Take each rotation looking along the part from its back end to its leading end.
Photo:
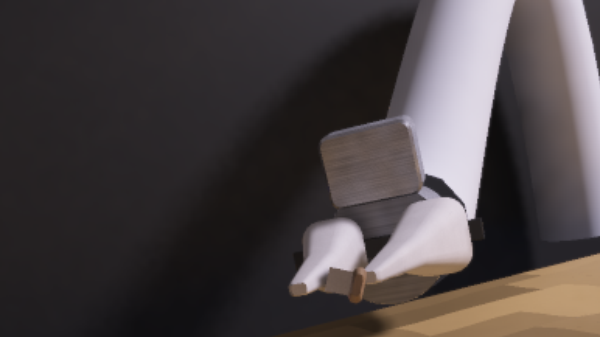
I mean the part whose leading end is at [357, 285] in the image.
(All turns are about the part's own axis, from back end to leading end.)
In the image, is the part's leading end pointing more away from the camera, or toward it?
toward

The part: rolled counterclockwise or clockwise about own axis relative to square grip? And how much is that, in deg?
counterclockwise, 21.4°

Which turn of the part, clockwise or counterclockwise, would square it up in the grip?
clockwise
